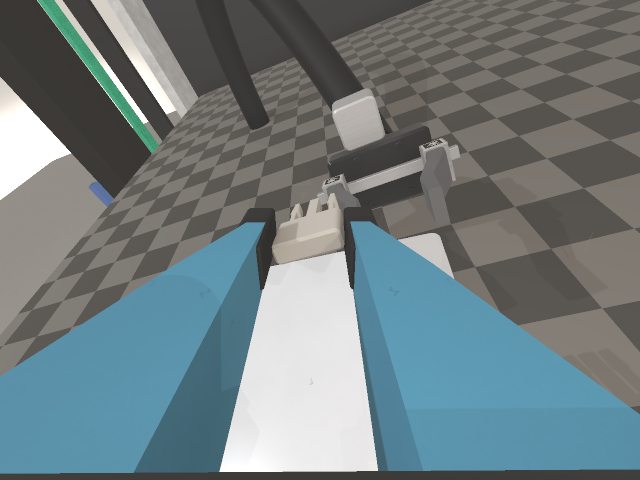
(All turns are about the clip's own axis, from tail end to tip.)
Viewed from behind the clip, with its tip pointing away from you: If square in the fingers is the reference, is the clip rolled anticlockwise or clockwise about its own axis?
Anticlockwise

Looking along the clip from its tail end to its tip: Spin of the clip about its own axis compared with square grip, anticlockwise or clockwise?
Anticlockwise

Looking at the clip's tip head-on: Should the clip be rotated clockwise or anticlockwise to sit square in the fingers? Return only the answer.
Anticlockwise

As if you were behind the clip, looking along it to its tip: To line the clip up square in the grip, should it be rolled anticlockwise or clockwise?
Clockwise
